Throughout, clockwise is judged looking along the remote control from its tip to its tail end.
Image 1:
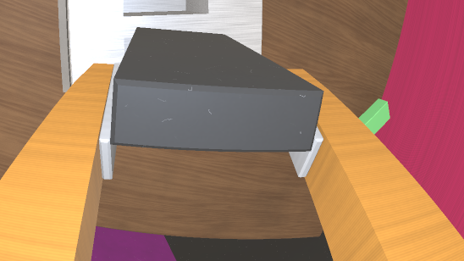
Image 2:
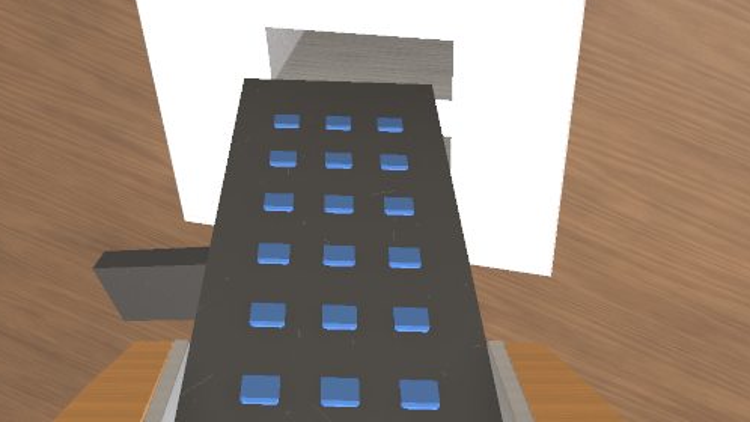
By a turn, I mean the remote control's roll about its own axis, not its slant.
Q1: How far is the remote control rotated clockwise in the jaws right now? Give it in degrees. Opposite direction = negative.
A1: -2

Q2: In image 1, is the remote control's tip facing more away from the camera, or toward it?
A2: Away

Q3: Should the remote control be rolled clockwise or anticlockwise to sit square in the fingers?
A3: Clockwise
